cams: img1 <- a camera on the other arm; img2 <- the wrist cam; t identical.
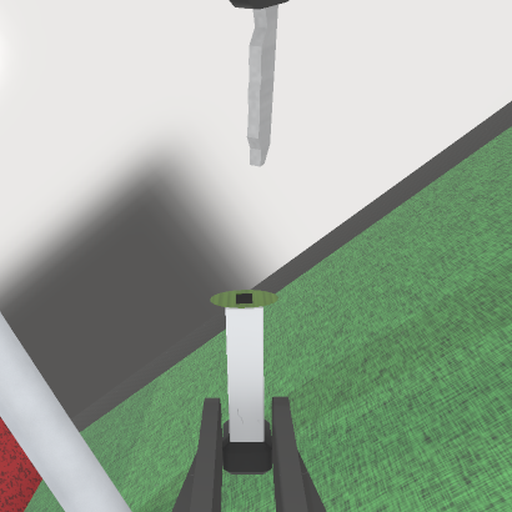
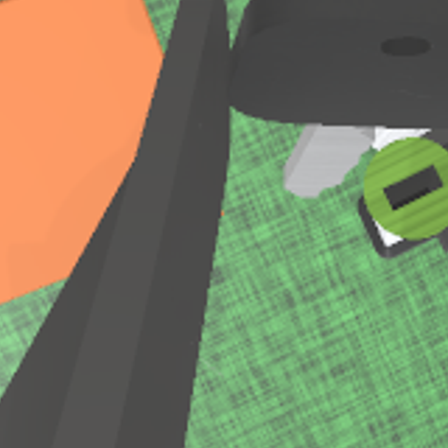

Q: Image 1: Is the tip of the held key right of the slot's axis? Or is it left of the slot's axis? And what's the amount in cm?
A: 0.27 cm right
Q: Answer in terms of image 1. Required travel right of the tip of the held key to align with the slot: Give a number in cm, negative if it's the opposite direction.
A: -0.27
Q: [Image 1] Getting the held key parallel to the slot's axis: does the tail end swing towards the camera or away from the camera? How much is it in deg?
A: 15° away
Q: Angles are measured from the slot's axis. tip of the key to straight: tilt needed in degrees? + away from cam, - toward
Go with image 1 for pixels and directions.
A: -15°
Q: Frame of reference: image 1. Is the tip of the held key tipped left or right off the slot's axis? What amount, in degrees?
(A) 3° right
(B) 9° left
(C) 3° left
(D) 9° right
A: C
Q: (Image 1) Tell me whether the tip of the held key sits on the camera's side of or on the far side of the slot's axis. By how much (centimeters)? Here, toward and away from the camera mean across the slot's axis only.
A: 1.14 cm to the far side
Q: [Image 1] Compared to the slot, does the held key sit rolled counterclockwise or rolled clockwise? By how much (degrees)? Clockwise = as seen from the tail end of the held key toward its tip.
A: 25° clockwise
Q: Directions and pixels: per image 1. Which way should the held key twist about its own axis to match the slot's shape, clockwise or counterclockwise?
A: counterclockwise
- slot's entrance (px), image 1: (244, 298)
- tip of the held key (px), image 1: (257, 164)
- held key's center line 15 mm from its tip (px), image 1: (261, 74)
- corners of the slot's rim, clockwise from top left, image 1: (236, 293), (252, 293), (252, 303), (235, 304)
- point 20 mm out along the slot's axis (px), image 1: (241, 181)
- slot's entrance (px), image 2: (413, 187)
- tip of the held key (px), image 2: (308, 186)
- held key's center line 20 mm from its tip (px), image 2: (344, 127)
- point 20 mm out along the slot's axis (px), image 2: (416, 166)
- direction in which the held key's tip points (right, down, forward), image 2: [-0.19, 0.47, 0.86]
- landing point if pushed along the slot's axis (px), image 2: (318, 207)
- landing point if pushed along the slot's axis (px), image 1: (258, 283)
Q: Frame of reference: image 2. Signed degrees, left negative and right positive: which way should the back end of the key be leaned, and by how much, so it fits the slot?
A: -13°
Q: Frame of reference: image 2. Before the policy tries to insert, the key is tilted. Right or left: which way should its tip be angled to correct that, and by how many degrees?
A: Right, 13 degrees
